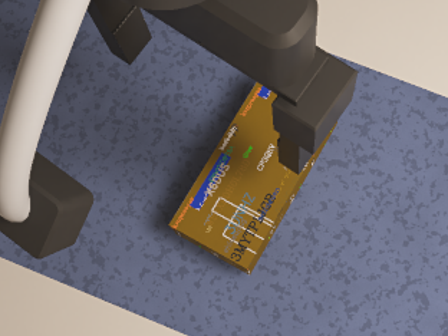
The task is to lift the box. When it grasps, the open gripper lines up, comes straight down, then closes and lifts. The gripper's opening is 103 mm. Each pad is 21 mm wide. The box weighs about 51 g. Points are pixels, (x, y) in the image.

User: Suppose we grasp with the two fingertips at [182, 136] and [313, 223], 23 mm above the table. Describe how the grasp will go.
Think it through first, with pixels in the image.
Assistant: Way in: clear.
The fingers overlap it by 7 mm from their tips.
Width at the pads: 57 mm
Once gripped, the pads press on it about 5° from head-on.
Weight: about 51 g
Center of mass: [257, 172], 9 mm horizontally from the middle of where it's gripped
The pads can hold that.
Answer: It's held firmly, and lifts cleanly.
